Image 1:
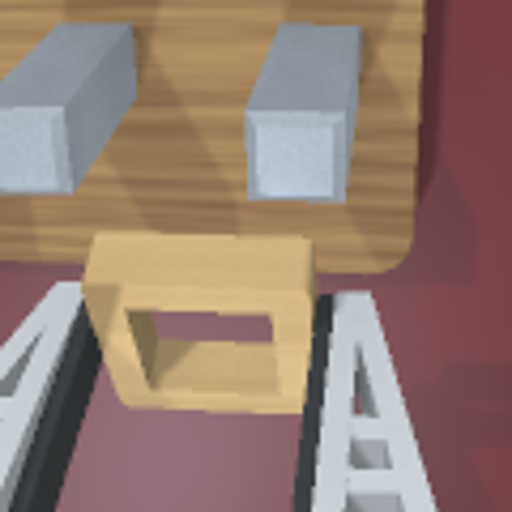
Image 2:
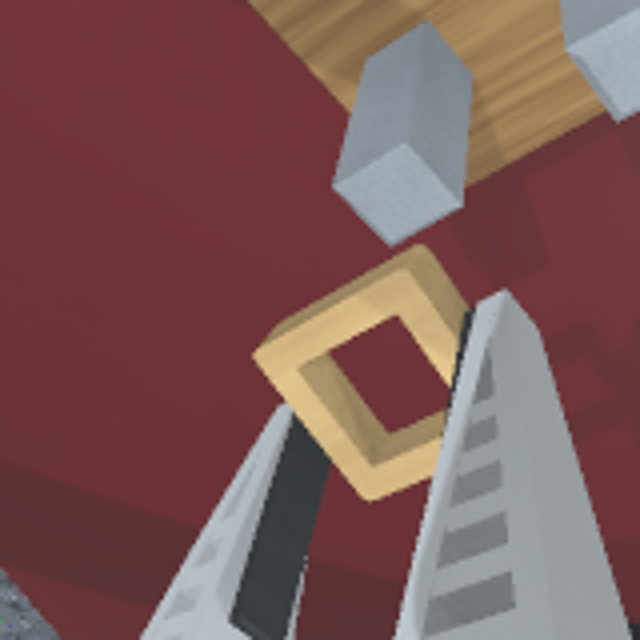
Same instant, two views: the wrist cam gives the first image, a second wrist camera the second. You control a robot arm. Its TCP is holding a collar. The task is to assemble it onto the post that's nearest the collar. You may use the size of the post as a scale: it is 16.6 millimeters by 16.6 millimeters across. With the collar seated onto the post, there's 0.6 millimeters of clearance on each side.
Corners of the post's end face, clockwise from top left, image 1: [255, 126], [332, 128], [332, 197], [257, 194]
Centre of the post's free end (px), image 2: [396, 203]
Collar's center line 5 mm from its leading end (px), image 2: [390, 382]
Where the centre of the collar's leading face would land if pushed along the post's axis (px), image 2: [422, 185]
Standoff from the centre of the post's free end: 42.3 mm
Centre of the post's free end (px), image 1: [294, 162]
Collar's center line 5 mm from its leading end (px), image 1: [209, 333]
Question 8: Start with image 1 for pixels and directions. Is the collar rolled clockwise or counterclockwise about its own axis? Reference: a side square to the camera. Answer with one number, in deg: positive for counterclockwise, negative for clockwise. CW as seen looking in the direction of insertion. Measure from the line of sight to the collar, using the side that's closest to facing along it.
12
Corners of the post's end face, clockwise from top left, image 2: [346, 196], [402, 162], [446, 210], [391, 242]
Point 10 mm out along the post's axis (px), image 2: [390, 239]
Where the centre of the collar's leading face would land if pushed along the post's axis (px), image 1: [257, 163]
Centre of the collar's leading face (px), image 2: [401, 364]
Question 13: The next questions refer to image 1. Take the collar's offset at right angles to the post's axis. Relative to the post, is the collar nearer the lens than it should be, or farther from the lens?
Farther
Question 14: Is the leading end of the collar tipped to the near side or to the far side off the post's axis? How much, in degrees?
Near side, 19 deg
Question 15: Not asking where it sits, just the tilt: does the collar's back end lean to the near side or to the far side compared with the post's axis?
Far side
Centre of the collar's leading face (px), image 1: [214, 302]
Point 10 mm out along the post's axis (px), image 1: [287, 189]
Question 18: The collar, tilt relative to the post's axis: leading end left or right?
Left
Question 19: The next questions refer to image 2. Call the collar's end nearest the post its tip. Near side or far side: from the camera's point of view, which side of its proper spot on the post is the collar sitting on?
Near side
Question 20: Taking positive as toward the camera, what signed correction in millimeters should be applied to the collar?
-4.7 mm
